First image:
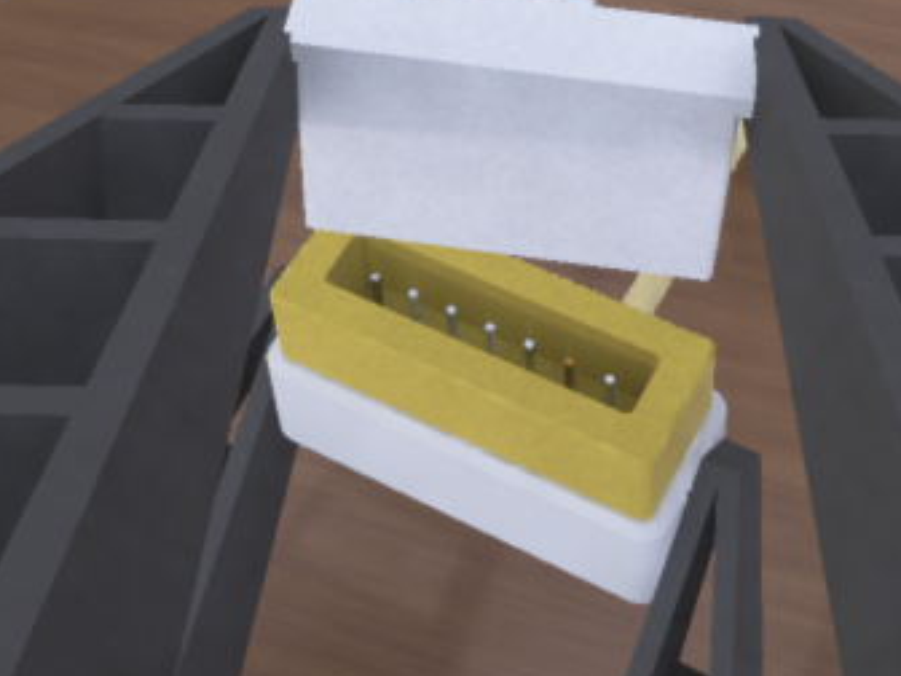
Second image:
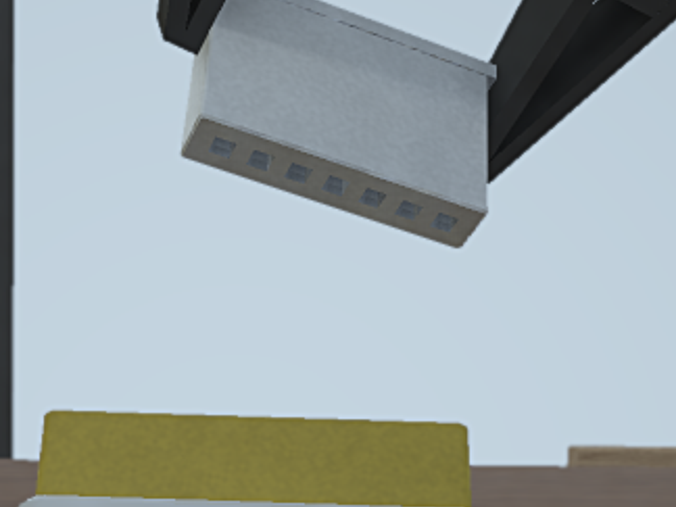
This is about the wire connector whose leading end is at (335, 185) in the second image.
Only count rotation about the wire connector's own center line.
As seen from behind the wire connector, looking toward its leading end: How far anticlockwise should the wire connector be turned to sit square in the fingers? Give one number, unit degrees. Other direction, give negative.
7
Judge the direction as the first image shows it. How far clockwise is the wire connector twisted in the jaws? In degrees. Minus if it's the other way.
7
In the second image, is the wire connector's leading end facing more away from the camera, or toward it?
toward
